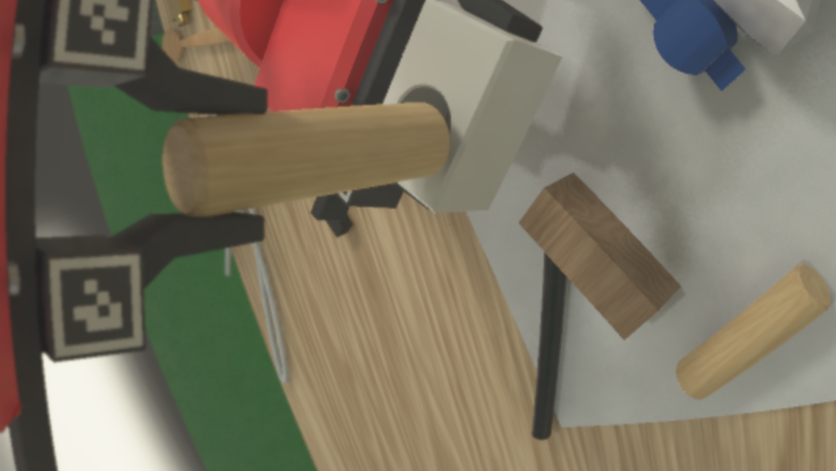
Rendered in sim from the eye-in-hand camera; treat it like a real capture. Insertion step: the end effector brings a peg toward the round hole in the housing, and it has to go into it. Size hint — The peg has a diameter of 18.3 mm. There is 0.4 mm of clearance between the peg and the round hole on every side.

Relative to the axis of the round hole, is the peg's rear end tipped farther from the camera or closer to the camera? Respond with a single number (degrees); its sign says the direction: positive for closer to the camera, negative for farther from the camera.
-1
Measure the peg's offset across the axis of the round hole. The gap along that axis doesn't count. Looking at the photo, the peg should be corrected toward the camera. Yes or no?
No
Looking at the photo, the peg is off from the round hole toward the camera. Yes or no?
Yes
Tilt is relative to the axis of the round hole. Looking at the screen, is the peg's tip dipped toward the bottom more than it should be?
No
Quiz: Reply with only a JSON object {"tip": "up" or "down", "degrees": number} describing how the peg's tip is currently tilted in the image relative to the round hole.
{"tip": "up", "degrees": 8}
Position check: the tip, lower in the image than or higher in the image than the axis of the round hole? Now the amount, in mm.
3.8 mm lower
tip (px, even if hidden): (424, 139)
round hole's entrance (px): (420, 123)
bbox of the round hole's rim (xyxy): [393, 86, 449, 160]
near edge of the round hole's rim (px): (449, 126)
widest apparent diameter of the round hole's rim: 75 px
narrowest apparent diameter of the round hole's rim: 56 px
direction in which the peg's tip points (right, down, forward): [0.71, -0.13, 0.69]
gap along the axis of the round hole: 2.4 mm
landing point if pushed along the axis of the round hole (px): (430, 139)
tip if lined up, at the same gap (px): (413, 122)
